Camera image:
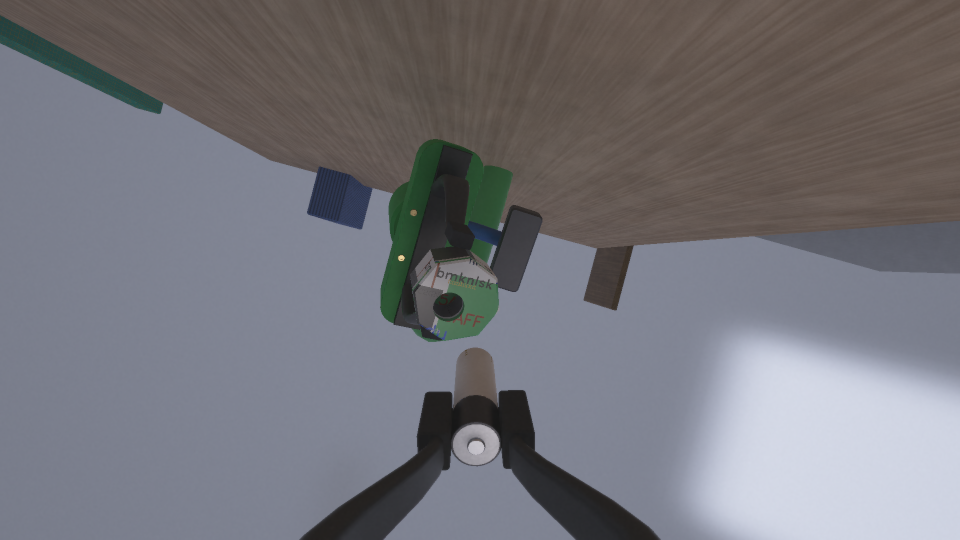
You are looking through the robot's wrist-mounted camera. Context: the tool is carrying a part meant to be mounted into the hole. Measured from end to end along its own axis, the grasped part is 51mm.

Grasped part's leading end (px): (474, 364)
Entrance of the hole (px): (448, 307)
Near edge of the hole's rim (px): (443, 293)
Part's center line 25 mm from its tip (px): (475, 398)
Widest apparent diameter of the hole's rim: 32 px
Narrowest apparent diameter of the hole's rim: 28 px
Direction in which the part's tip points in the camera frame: [-0.02, -0.24, 0.97]
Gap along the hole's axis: 57 mm
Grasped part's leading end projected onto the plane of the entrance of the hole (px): (453, 305)
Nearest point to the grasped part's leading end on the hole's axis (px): (468, 366)
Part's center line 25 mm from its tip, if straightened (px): (489, 403)

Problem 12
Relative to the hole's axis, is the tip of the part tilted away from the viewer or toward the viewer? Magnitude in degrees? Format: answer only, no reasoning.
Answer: Away, 7.9°

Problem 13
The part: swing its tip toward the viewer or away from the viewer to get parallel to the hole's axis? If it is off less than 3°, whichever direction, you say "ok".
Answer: Toward

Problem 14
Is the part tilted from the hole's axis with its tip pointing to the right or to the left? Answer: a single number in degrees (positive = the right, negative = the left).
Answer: 8.5

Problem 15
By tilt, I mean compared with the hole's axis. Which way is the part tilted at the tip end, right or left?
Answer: Right
